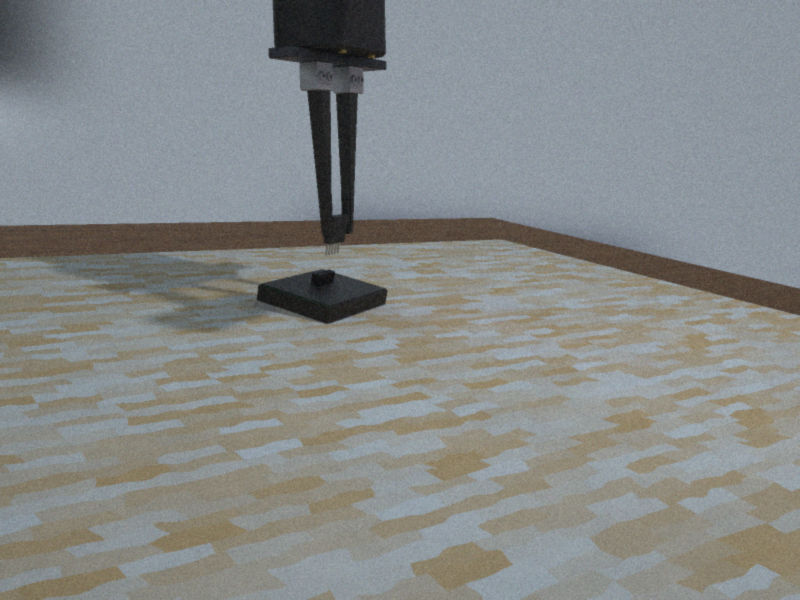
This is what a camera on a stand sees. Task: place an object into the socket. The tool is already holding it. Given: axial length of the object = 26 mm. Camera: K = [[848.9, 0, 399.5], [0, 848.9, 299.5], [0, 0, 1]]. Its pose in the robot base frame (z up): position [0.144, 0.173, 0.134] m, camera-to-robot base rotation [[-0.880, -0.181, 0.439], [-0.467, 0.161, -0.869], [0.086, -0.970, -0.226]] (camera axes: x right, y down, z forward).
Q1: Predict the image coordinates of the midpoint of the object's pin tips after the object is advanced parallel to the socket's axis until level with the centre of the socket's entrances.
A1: [329, 270]
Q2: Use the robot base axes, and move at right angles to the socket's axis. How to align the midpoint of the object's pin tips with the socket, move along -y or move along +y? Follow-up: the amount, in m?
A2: 0.0068 m +y
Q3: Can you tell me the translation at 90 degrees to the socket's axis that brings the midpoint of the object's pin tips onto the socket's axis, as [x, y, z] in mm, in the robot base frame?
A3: [-0.3, 6.8, 0.0]
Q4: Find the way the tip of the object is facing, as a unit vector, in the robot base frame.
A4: [0.13, 0.00, -0.99]
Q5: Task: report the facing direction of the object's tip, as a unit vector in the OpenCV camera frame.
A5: [-0.20, 0.94, 0.28]
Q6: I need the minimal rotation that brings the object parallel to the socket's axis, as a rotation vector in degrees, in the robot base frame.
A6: [0, 2, 0]
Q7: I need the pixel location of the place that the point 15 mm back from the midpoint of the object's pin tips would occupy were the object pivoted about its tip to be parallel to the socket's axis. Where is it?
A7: [334, 232]
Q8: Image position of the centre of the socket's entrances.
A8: [323, 272]
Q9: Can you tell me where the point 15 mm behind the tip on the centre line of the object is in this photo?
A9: [335, 232]
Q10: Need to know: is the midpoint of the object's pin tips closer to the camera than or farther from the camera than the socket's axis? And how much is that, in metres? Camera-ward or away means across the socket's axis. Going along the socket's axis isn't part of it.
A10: Hard to tell from this view: probably between 0.0000 m and 0.0120 m farther. I'd look again from closer, or from another side.
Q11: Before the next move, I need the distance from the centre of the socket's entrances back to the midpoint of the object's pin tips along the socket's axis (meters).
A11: 0.0112
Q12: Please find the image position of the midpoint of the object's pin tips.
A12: [331, 254]
